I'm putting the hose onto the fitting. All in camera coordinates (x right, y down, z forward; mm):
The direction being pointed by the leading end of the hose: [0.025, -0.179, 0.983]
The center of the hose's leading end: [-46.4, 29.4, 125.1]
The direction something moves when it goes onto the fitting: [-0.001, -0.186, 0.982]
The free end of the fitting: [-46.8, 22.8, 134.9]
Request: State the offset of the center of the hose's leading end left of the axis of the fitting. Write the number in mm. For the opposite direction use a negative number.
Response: -0.4
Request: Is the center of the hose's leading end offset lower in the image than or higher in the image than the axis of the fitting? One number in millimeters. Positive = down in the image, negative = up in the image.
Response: +4.6
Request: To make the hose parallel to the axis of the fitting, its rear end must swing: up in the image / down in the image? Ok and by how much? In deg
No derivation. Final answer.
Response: down, 0.4 degrees
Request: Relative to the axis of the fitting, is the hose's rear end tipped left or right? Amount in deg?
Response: left, 1.5 degrees
